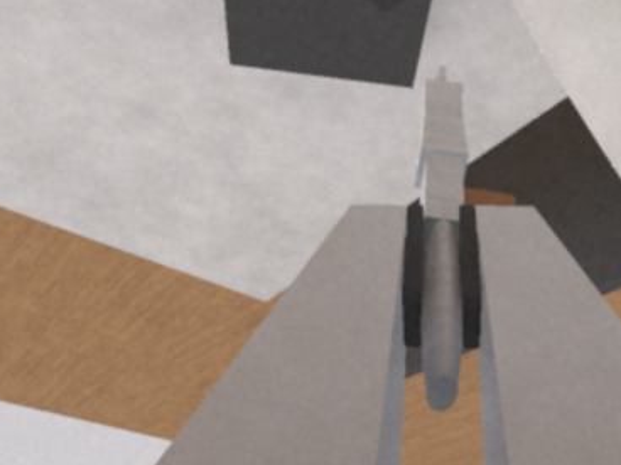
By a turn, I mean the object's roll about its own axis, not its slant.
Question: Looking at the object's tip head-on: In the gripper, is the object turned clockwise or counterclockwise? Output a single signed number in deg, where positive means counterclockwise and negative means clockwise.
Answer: 10
